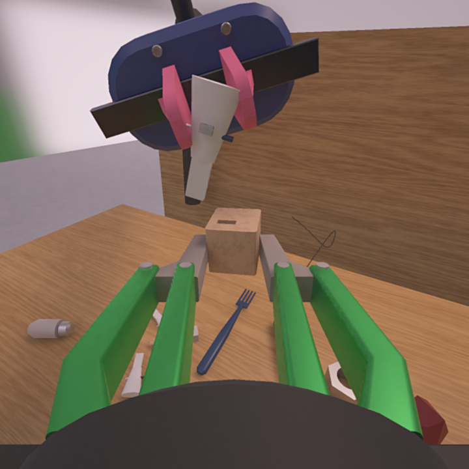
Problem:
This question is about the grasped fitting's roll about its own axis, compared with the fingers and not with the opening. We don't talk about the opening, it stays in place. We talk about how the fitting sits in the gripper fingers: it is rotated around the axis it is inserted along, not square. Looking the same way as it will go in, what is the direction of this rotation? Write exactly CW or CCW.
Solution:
CW
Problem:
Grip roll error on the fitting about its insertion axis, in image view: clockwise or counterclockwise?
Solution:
clockwise
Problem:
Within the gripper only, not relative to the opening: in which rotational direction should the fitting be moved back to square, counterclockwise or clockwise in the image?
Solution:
Counterclockwise
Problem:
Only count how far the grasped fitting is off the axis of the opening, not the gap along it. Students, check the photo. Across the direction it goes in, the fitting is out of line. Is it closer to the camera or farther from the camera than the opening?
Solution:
Closer
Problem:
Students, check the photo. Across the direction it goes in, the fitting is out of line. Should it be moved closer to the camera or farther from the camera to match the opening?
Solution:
Farther
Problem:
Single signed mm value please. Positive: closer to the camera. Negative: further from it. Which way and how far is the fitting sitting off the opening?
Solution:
3.0
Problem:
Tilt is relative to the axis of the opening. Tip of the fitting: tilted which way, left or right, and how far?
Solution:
16° to the left
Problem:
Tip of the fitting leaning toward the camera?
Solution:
No
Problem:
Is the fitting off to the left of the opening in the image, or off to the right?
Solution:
It's off to the left.
